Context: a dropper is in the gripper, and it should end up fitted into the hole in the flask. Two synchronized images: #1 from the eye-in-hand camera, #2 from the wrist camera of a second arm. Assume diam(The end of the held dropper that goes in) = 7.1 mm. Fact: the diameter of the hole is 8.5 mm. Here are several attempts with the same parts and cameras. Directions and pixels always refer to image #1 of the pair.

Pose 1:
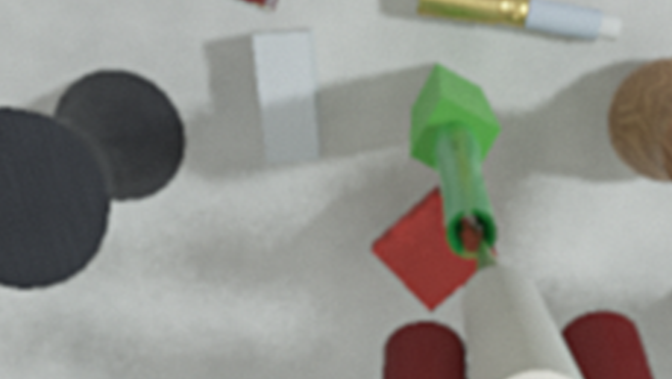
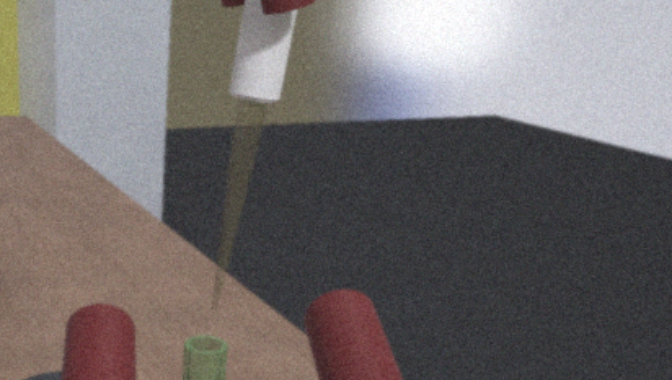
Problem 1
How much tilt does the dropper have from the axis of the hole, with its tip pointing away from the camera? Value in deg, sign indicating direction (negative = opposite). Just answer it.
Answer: +7

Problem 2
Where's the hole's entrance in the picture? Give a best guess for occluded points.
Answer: (471, 233)

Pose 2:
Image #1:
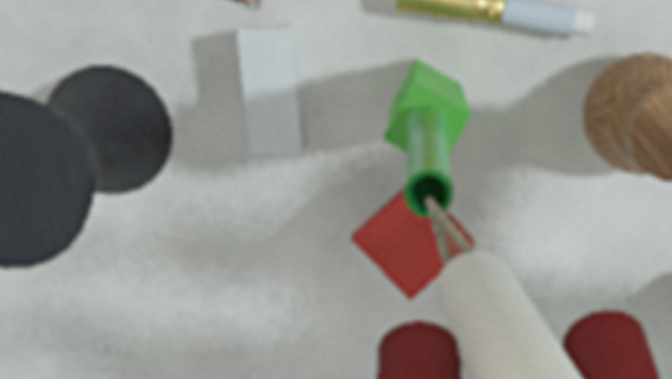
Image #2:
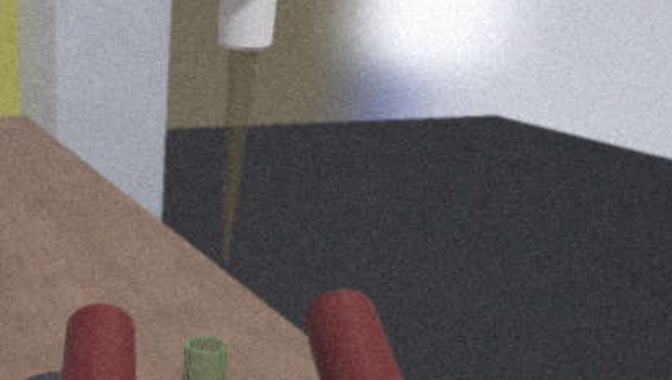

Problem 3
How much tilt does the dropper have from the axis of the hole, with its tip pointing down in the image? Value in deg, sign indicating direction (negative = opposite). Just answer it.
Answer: -2

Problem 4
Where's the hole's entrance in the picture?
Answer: (428, 193)
